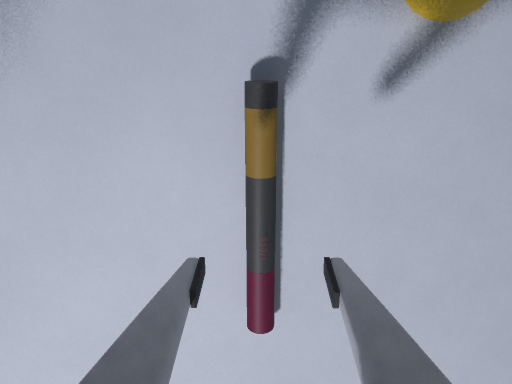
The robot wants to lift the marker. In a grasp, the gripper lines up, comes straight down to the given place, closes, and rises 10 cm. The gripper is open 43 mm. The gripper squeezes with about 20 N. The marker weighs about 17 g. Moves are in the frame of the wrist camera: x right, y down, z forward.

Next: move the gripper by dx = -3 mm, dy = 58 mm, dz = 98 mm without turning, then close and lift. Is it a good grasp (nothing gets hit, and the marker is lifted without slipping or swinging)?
No.

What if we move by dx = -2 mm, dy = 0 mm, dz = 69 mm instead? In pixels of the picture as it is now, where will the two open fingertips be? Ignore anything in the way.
[218, 241] and [298, 241]

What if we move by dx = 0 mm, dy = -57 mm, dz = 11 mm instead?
[209, 113] and [318, 112]

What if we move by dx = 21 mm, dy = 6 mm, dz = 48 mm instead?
[261, 259] and [350, 259]

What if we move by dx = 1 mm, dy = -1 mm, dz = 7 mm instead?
[210, 257] and [322, 257]

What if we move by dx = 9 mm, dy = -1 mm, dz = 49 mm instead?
[236, 243] and [325, 243]

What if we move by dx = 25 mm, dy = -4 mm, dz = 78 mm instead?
[267, 231] and [344, 231]

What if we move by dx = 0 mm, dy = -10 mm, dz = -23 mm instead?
[196, 243] and [335, 243]

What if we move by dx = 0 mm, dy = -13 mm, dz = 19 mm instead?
[211, 224] and [315, 223]
